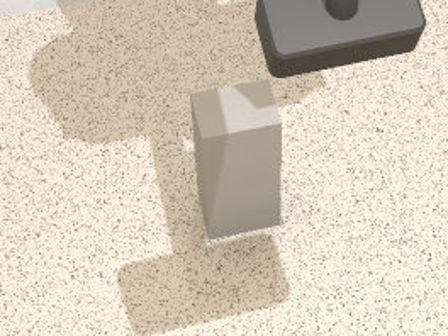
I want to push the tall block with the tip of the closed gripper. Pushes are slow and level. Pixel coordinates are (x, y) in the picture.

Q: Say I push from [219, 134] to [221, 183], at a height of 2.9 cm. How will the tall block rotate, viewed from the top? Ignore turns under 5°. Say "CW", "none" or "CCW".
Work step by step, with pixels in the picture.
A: In the picture, it goes mostly down.
The center of mass is at [237, 162]. Projected to the push's height, it's at [238, 186].
The push's line passes left of the center of mass.
Pushing down, left of the center of mass, turns it counterclockwise.
Answer: CCW
